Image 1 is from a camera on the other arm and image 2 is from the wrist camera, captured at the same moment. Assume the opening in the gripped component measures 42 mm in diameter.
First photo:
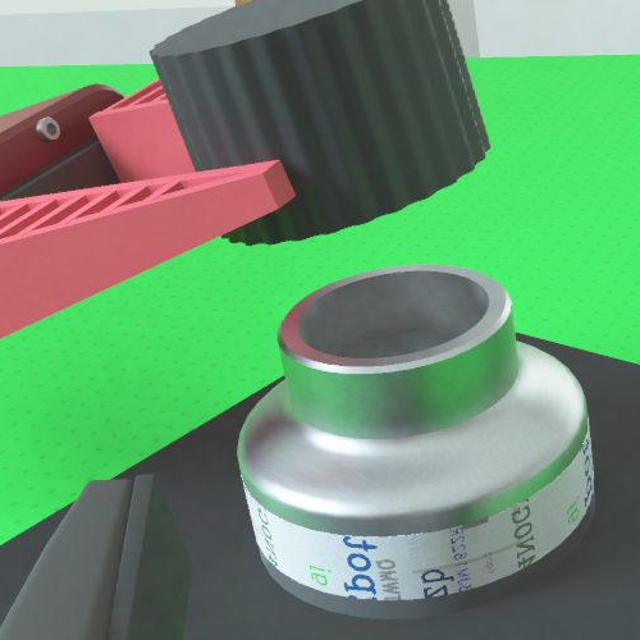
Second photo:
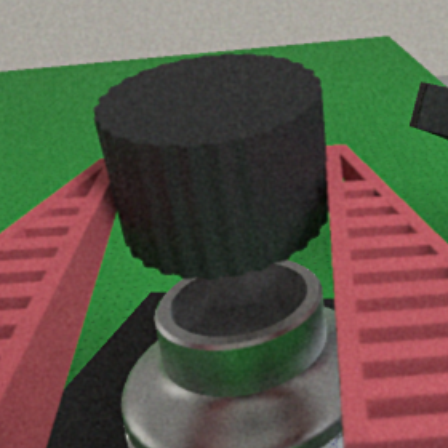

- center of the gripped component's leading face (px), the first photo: (354, 184)
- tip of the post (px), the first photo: (393, 311)
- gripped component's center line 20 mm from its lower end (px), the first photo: (314, 68)
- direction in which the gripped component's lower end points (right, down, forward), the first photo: [0.29, 0.88, 0.38]
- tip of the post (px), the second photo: (239, 296)
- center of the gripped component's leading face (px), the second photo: (229, 213)
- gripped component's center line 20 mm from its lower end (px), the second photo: (217, 137)
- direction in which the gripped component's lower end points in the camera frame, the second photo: [0.04, 0.89, 0.46]
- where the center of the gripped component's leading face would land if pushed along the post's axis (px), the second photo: (242, 302)
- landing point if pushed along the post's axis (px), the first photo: (376, 312)

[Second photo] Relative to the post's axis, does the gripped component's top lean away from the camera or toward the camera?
toward

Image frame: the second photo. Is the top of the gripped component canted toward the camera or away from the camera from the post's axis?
toward

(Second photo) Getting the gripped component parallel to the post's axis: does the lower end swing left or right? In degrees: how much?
left, 1 deg

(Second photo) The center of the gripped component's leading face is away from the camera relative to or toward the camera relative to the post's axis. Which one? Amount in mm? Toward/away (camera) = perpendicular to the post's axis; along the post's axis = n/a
toward, 3.0 mm

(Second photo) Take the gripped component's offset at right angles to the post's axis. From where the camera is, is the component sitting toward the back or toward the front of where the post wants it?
front

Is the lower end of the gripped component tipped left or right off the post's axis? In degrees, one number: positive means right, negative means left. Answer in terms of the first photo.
9

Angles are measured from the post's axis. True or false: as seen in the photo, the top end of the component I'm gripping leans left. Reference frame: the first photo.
True
